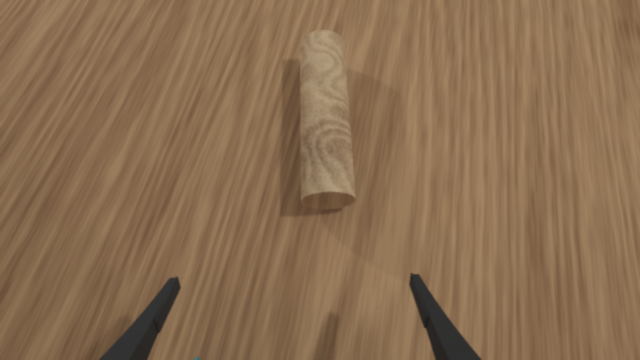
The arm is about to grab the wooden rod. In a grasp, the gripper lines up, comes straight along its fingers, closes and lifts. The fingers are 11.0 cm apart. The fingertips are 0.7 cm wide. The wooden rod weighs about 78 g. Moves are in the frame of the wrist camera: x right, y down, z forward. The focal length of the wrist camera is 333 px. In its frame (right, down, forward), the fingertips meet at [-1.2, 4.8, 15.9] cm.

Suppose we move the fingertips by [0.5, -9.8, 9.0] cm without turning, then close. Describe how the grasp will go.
It's held firmly, and lifts cleanly.

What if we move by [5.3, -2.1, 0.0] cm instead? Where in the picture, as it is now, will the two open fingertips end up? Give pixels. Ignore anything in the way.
[291, 237] and [520, 234]

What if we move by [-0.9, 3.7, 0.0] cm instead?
[161, 358] and [391, 354]

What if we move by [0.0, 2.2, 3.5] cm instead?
[204, 302] and [393, 299]

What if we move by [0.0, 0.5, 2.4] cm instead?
[198, 277] and [398, 274]
